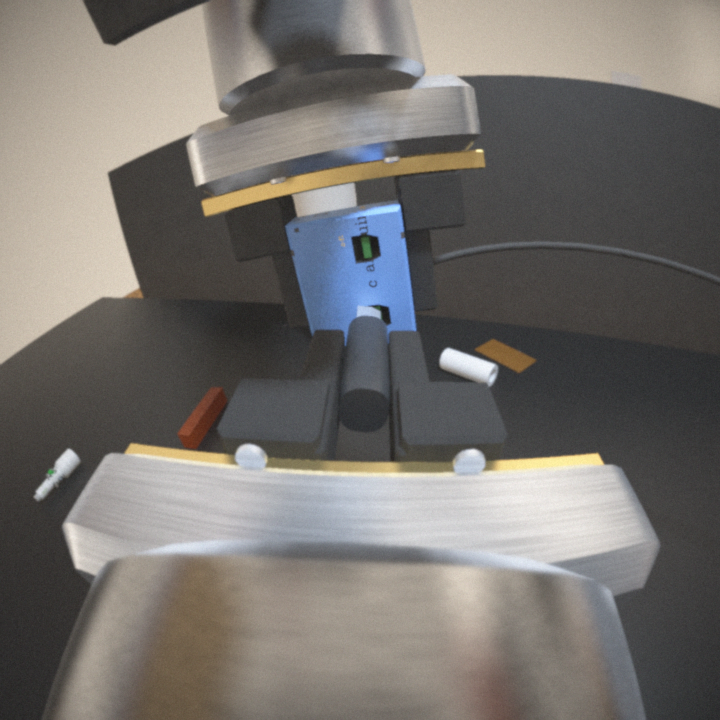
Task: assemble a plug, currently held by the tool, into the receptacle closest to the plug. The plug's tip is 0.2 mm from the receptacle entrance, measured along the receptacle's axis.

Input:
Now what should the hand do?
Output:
Twist the plug 15 deg anticlockwise, as seen from its back end. Move the plug 3.2 mm to the right. Then push it straight in.
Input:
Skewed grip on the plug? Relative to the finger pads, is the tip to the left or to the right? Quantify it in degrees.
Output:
0 deg
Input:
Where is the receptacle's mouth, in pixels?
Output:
(377, 316)
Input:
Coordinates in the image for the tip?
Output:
(367, 317)
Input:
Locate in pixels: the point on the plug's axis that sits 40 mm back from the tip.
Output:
(364, 392)
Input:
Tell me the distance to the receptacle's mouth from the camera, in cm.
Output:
11.9 cm
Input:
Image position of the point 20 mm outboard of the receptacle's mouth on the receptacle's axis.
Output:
(378, 347)
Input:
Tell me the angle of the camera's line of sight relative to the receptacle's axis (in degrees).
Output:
25 deg
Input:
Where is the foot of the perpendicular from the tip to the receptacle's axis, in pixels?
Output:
(377, 317)
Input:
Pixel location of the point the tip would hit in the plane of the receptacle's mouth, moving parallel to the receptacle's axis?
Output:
(367, 317)
